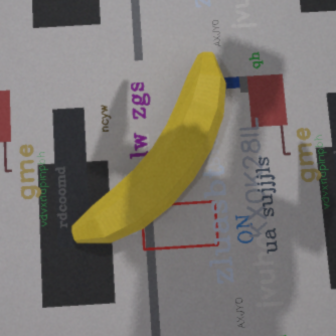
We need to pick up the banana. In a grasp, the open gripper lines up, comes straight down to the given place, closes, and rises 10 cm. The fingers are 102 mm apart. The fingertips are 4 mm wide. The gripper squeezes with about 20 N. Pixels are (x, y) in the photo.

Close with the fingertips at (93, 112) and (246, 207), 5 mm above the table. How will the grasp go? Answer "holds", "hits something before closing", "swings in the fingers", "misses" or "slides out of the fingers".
holds
